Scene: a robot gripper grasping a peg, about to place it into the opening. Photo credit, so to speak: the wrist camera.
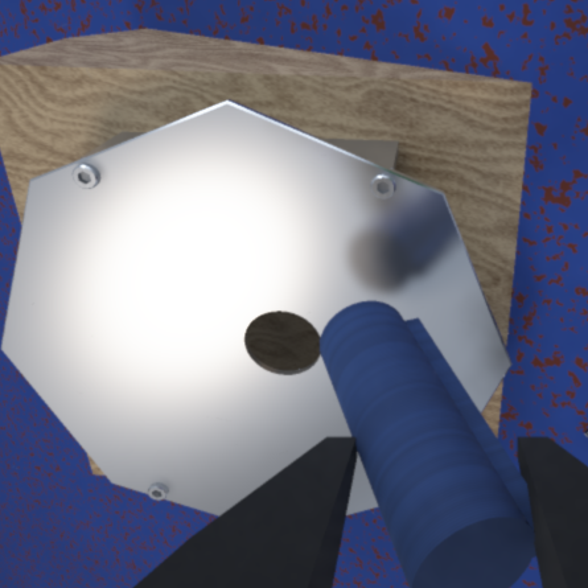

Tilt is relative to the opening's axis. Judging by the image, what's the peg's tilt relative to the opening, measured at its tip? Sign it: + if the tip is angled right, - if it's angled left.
-21.3°

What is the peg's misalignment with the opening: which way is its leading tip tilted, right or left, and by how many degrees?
Left, 21.3 degrees

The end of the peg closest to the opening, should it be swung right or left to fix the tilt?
It should be swung right.

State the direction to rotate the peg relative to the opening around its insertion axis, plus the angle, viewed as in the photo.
clockwise, 1.9°

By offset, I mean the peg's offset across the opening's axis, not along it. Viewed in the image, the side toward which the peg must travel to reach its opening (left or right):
Left

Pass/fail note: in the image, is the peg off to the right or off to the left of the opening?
Off to the right

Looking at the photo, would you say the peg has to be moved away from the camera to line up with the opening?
Yes
